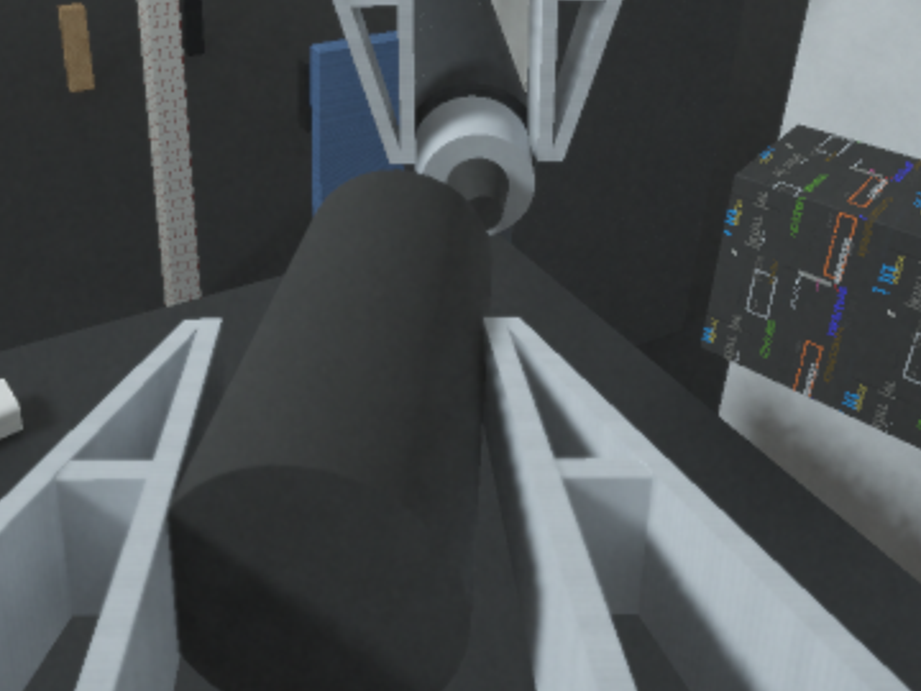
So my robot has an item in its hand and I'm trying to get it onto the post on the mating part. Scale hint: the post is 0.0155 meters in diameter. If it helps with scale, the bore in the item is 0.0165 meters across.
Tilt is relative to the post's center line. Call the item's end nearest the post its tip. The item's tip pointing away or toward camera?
away

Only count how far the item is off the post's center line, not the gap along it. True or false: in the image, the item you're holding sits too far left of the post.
True

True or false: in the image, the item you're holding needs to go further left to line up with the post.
False

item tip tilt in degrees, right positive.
6.9
